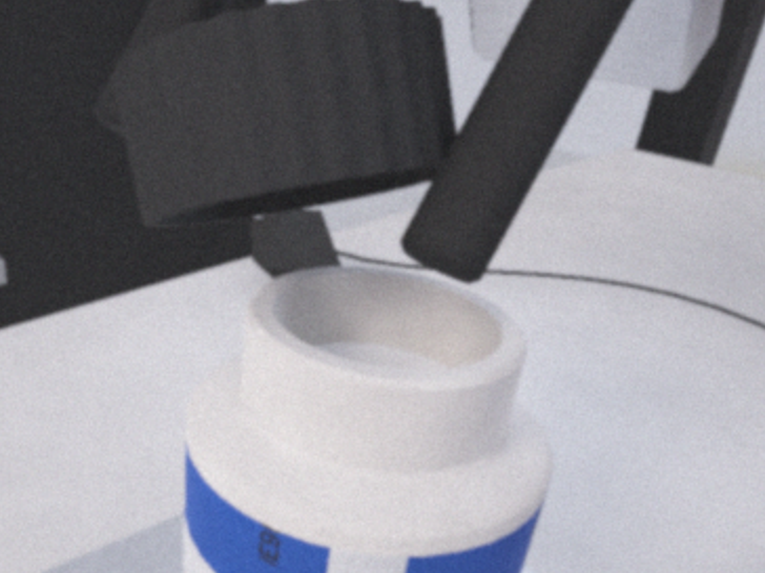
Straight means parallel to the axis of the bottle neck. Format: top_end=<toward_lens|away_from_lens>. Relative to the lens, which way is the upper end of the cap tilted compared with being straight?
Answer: top_end=away_from_lens

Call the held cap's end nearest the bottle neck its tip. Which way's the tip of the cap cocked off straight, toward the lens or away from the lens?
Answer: Toward

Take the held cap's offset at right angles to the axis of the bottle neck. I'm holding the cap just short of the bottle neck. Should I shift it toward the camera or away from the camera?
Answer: I should shift it toward the camera.

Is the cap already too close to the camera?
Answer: No

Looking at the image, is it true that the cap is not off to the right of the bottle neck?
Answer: Yes

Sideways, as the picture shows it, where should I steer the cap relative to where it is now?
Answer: Further right

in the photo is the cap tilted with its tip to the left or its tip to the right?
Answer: right
